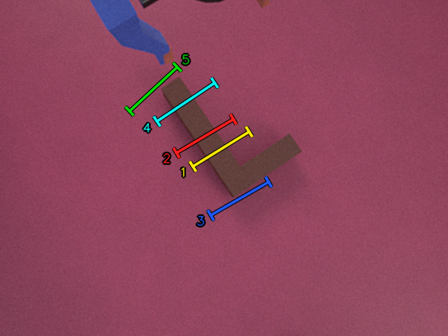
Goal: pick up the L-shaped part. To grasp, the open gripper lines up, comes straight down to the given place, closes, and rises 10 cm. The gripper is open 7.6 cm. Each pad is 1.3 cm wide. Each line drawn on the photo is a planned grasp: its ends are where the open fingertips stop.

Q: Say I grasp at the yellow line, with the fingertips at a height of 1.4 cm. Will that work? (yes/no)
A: yes
